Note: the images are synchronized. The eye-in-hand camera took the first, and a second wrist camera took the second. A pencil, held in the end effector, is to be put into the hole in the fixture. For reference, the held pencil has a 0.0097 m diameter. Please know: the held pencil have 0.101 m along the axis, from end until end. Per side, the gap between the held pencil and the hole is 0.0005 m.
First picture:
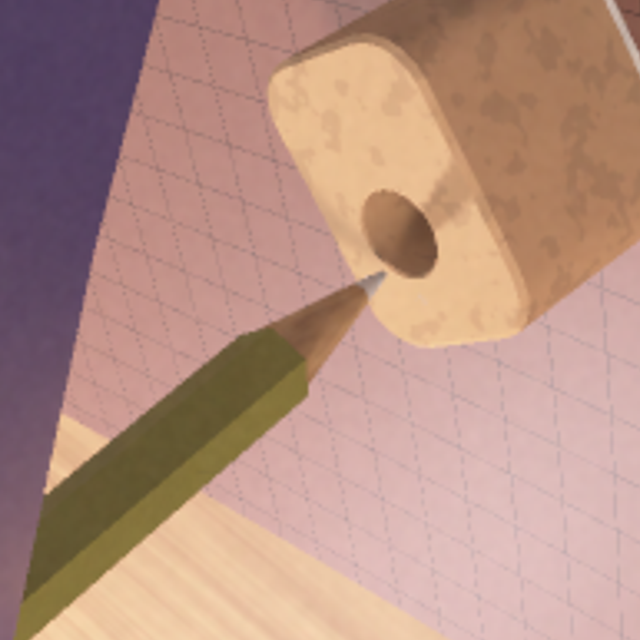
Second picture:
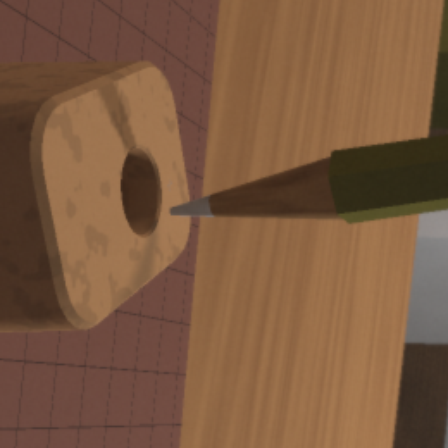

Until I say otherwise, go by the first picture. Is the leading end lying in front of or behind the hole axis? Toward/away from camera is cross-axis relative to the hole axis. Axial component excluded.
behind
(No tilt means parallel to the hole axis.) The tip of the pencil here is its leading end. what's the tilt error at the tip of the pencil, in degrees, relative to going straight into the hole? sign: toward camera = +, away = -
-6°
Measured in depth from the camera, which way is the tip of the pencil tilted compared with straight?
Away from the camera
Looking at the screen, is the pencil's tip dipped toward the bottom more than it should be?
No
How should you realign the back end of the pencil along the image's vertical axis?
Tilt it up
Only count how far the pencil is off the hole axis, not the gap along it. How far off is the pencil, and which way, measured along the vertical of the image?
3 mm toward the bottom
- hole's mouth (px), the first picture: (398, 234)
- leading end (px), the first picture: (383, 273)
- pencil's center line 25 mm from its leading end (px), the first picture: (253, 382)
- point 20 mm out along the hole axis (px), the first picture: (278, 316)
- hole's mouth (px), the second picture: (142, 191)
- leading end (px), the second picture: (171, 211)
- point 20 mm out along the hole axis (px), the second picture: (309, 188)
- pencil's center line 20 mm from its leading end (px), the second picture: (330, 189)
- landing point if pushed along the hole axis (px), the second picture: (159, 211)
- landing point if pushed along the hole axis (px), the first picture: (391, 268)
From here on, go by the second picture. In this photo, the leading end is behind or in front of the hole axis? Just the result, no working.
behind
